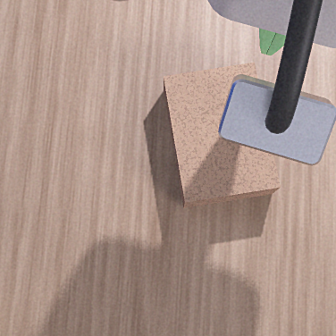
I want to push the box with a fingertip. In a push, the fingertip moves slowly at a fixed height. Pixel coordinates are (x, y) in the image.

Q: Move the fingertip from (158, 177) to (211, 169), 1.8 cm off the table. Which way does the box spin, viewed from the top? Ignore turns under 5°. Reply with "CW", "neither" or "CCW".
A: CCW
